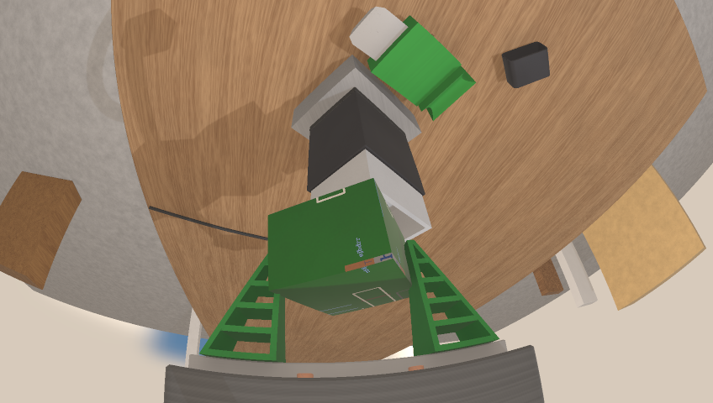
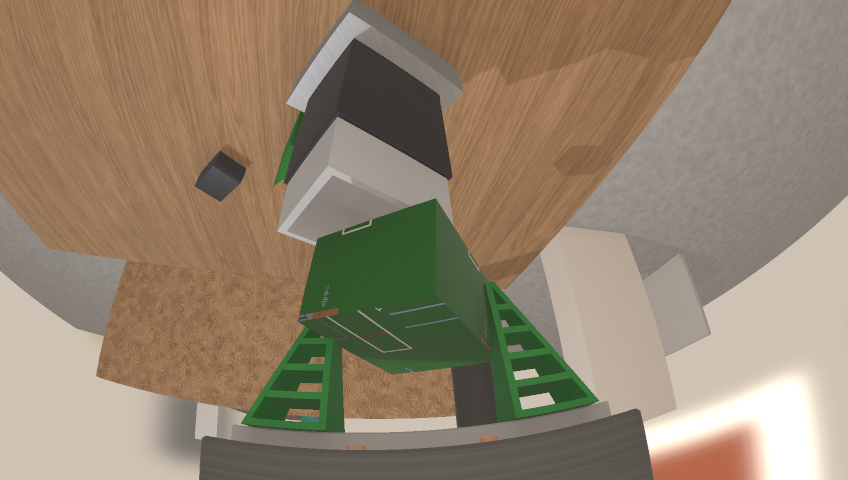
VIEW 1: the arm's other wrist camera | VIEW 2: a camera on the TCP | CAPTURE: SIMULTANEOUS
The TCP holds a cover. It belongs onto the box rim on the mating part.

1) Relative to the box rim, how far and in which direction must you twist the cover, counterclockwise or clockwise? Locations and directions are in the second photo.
Twist it 23° counterclockwise.
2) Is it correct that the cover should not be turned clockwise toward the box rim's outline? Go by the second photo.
Yes
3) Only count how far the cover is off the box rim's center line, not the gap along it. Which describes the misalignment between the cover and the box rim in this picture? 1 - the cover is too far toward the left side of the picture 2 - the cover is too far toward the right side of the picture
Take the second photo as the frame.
2
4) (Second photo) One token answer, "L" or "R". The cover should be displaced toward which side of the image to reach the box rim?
L
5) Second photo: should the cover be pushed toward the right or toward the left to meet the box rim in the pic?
toward the left
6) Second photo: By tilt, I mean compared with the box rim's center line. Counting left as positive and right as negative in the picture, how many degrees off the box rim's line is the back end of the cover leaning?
5°
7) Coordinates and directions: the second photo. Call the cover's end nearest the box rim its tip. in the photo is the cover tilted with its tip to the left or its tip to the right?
right
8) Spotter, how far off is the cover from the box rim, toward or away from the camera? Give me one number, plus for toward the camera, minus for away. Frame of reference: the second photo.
-11.1 mm
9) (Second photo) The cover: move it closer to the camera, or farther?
Closer
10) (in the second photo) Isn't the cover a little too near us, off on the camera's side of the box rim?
No
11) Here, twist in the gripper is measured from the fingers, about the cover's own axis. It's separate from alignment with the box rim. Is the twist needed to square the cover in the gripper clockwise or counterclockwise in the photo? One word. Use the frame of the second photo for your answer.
clockwise
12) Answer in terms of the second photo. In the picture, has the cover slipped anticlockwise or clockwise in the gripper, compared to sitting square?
anticlockwise
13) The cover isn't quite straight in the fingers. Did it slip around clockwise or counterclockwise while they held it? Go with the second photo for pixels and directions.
It slipped around counterclockwise, 26 degrees.
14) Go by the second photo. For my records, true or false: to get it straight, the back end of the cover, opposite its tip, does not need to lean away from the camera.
False
